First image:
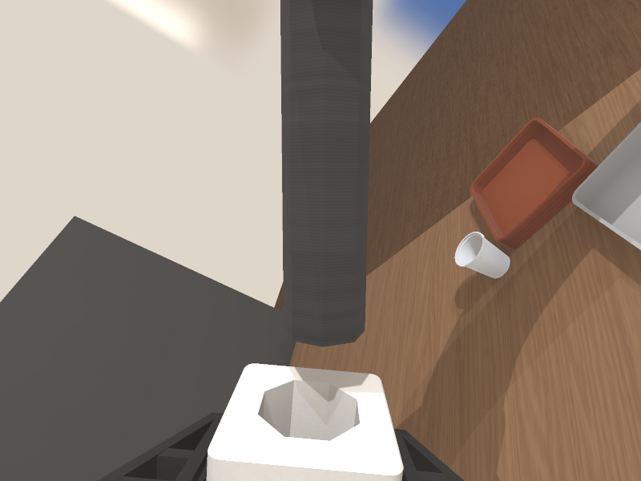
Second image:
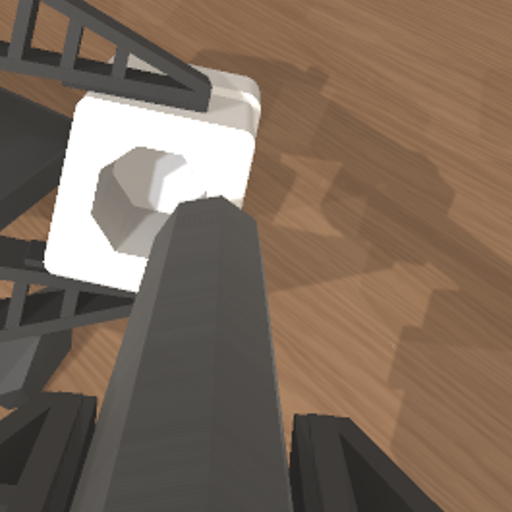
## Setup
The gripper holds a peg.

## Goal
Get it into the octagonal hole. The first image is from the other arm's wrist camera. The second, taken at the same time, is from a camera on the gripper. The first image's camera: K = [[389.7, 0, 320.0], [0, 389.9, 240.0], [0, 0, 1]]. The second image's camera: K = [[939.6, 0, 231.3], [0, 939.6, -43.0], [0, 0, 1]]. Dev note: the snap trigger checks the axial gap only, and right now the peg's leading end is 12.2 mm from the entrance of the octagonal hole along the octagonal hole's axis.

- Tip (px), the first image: [324, 329]
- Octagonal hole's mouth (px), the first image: [309, 406]
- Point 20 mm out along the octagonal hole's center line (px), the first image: [317, 315]
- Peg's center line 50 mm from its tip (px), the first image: [325, 109]
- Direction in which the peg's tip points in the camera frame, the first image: [-0.01, 0.99, 0.16]
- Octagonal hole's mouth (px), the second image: [148, 203]
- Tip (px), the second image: [209, 250]
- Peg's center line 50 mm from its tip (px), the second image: [199, 362]
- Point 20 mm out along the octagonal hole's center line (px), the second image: [136, 239]
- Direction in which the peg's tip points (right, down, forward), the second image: [0.00, 0.04, 1.00]
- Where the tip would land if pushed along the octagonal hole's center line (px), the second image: [211, 227]
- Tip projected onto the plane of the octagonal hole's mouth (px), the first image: [319, 377]
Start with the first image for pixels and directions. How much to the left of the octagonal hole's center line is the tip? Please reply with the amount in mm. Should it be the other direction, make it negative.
-2
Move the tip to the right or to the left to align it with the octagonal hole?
Left
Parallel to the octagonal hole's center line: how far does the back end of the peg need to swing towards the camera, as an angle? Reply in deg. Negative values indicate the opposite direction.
0
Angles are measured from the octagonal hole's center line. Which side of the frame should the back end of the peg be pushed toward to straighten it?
Right
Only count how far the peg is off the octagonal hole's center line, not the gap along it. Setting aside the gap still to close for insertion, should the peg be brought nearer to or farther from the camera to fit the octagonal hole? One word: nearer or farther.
nearer
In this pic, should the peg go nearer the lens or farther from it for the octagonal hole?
Nearer
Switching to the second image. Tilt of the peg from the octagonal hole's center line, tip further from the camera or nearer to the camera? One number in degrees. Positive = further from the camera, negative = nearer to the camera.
4
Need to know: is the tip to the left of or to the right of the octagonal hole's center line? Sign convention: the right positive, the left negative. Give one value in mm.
12
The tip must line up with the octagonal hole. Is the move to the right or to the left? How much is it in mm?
Left, 12 mm
